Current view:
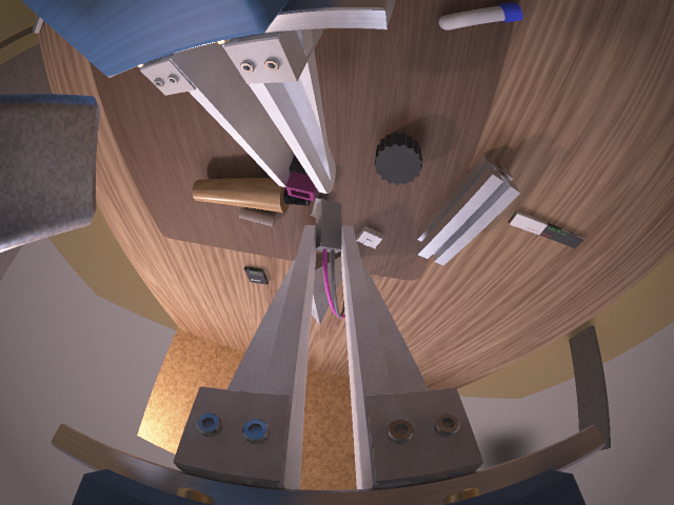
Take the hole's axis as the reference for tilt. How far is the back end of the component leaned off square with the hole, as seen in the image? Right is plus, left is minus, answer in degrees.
14°

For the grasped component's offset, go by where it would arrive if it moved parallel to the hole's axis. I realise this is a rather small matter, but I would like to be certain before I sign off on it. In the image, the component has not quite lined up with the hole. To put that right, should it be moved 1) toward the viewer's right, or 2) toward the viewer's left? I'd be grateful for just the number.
2

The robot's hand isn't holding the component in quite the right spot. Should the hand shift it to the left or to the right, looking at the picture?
It should shift it to the left.

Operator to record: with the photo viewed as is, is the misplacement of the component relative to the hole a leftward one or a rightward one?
Rightward

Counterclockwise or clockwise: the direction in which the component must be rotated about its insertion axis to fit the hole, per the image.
counterclockwise

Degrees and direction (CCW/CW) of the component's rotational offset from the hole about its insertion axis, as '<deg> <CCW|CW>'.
29 CW

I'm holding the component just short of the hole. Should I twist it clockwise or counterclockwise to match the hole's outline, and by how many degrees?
Counterclockwise, 29 degrees.

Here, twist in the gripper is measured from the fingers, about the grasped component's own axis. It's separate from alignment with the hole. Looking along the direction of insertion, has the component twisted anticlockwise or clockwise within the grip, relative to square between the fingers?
clockwise

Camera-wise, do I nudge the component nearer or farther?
farther

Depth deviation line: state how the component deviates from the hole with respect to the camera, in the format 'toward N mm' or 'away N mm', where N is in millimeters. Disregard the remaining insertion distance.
toward 22 mm

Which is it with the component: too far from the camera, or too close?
Too close to the camera, 22 mm.
